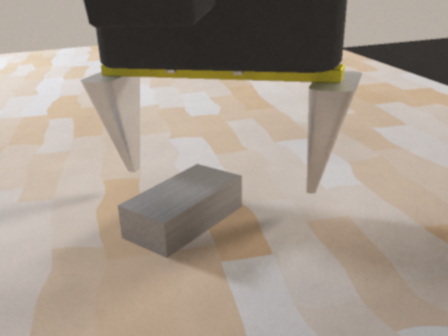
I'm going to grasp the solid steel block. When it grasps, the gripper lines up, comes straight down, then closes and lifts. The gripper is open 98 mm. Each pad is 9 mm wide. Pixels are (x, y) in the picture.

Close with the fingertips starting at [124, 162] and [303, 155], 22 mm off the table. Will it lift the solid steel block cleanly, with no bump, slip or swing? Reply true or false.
false
